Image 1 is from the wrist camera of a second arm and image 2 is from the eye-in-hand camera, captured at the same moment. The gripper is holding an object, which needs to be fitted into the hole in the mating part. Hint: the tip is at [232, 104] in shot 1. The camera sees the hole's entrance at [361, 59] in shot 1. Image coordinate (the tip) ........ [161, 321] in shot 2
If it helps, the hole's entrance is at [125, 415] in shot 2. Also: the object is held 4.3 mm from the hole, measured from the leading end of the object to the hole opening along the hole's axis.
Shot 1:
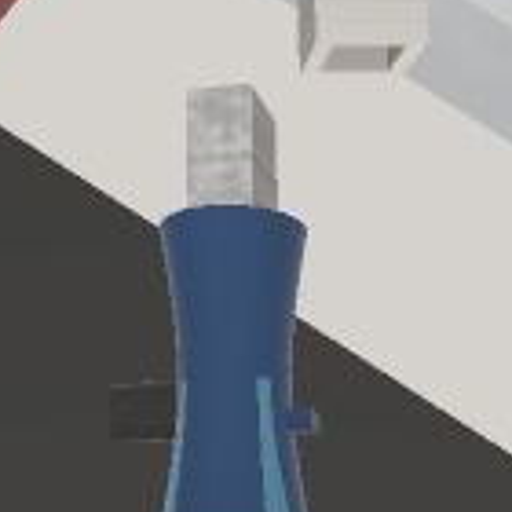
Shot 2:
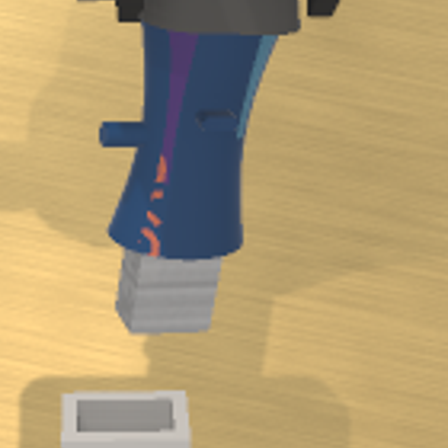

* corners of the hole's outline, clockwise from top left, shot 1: [333, 46], [406, 45], [387, 71], [319, 71]
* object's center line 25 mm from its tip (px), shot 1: [235, 439]
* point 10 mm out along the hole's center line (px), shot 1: [366, 185]
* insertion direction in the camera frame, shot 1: [-0.02, -0.98, 0.20]
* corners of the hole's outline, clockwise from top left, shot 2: [77, 400], [171, 398], [174, 430], [76, 432]
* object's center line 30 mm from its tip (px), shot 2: [208, 39]
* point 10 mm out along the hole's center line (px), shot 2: [123, 325]
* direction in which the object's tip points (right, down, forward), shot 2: [-0.12, 0.89, 0.44]
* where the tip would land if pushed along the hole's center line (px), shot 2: [161, 358]
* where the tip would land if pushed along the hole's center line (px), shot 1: [231, 48]
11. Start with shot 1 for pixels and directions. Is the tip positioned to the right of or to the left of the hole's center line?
left
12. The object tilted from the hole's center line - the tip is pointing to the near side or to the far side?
far side
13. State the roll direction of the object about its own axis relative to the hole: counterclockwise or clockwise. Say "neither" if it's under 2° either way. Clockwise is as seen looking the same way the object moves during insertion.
counterclockwise
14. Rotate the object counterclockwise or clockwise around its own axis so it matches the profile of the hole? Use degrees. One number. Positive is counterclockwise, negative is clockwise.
-17
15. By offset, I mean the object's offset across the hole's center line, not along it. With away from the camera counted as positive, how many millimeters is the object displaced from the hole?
-5.1 mm
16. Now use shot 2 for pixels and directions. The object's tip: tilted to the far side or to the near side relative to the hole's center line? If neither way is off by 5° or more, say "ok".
ok
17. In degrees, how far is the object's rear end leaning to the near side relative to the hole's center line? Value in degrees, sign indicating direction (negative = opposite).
-1
